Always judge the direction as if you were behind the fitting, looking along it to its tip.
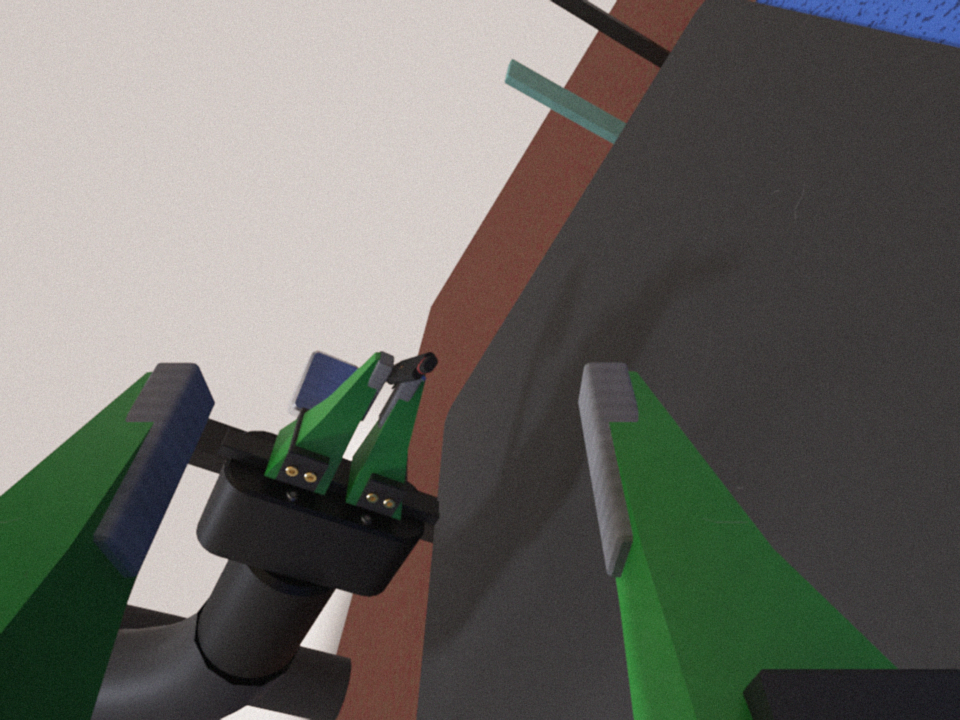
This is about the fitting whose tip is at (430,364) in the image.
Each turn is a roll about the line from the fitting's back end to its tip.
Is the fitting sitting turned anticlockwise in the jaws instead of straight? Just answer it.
Yes
